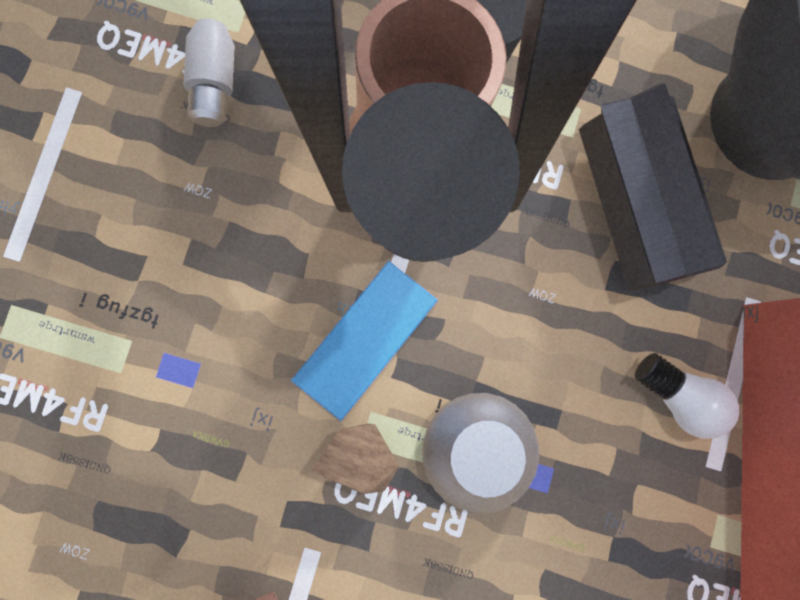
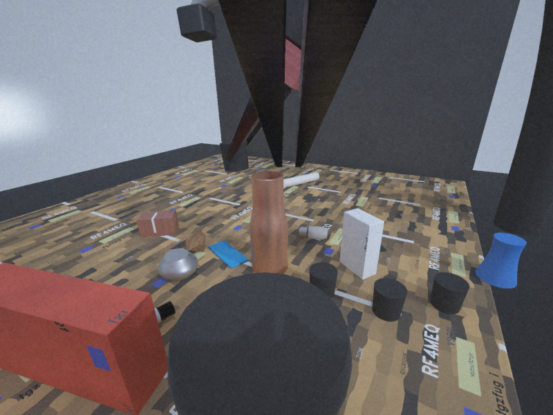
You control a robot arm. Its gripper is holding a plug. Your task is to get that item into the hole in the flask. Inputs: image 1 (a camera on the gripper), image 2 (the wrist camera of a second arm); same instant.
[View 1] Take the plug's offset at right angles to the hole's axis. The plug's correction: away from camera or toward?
Away from the camera.
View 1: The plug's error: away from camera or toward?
Toward the camera.
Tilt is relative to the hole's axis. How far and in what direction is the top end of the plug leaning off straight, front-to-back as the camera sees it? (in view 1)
5.4° toward the camera
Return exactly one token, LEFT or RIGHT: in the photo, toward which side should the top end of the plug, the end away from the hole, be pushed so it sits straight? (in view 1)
RIGHT
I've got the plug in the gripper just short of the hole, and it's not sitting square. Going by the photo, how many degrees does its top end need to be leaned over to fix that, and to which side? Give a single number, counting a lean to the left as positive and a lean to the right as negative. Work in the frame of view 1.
-1.8°
